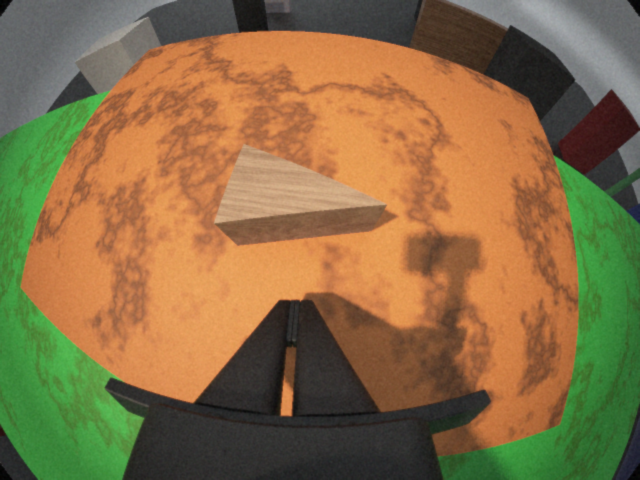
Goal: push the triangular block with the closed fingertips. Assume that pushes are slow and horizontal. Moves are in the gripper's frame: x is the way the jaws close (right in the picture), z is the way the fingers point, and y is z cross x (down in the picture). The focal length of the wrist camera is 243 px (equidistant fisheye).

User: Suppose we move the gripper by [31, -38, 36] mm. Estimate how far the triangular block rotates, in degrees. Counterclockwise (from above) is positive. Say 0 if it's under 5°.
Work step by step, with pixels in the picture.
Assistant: The push goes from [295, 302] to [355, 201].
In the picture, it goes mostly up.
The center of mass is at [283, 203].
The push's line passes right of the center of mass.
Pushing up, right of the center of mass, turns it counterclockwise.
Answer: 17
